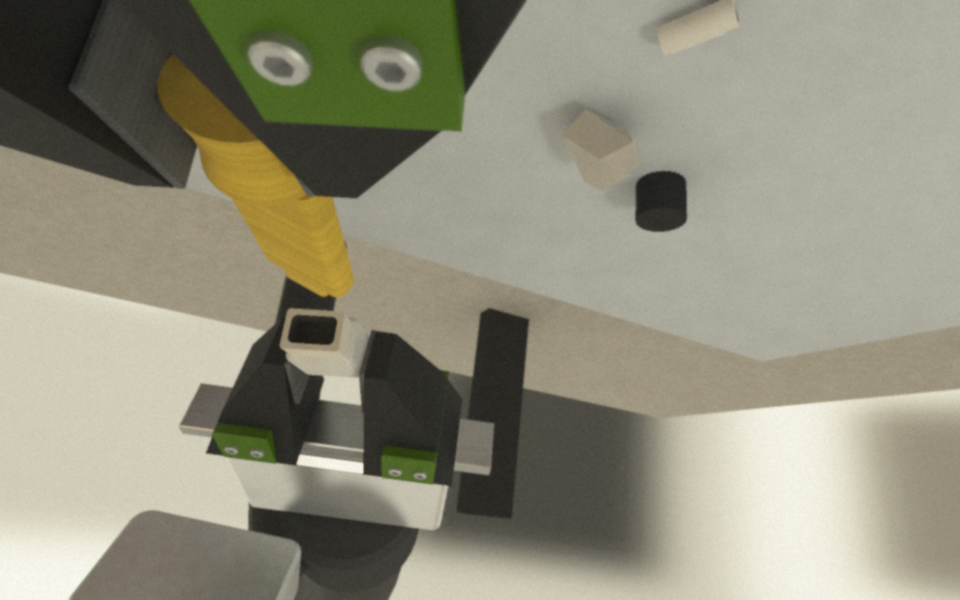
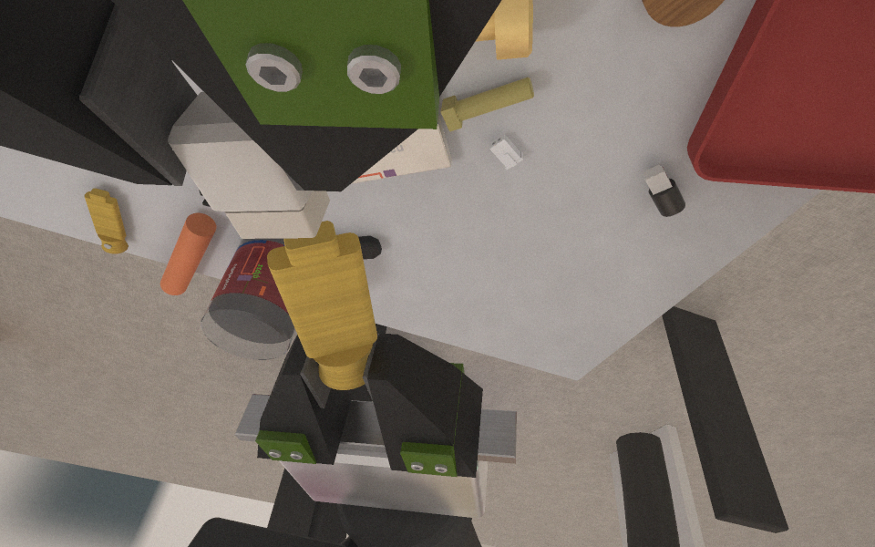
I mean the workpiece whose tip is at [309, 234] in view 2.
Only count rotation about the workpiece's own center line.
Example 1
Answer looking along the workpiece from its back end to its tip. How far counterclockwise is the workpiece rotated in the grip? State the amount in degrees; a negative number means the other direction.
-23.9
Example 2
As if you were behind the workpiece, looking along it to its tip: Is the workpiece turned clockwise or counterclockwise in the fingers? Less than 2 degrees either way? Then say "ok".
clockwise
